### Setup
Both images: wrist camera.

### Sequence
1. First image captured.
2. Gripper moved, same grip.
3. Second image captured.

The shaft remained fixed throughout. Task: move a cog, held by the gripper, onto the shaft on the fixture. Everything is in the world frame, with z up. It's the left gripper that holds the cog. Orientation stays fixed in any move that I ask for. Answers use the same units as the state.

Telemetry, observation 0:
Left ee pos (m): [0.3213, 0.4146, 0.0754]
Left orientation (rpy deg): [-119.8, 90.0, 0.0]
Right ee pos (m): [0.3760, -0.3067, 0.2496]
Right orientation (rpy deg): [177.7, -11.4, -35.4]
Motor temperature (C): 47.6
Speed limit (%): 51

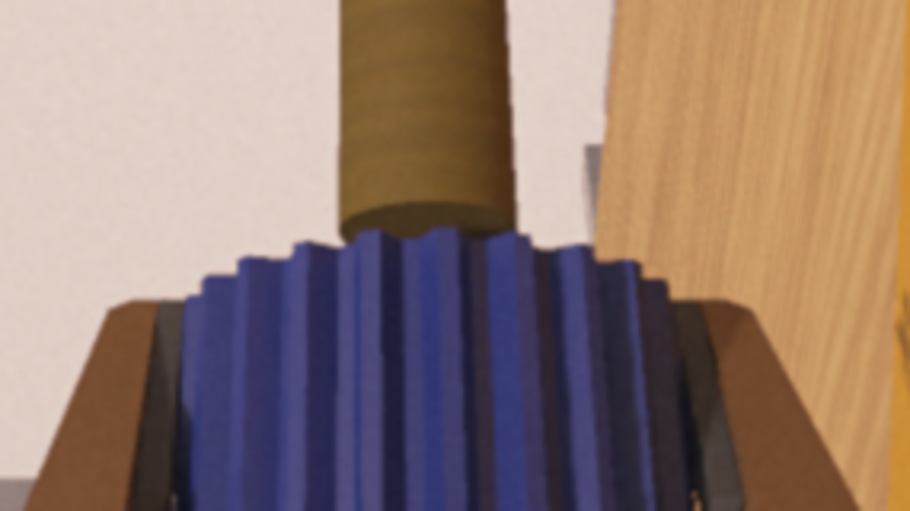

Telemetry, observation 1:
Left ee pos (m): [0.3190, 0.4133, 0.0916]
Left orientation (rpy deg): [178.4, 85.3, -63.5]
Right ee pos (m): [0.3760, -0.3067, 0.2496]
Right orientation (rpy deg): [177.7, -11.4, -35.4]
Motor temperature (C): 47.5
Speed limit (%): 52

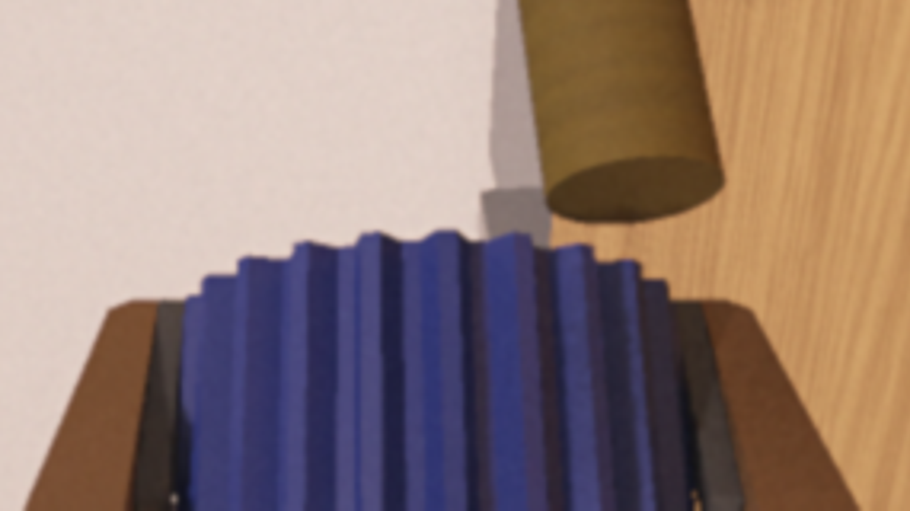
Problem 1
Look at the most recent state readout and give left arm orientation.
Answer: [178.4, 85.3, -63.5]
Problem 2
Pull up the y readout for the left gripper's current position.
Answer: 0.4133 m
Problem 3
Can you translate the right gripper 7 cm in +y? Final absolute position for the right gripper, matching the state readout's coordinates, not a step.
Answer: [0.3760, -0.2367, 0.2496]
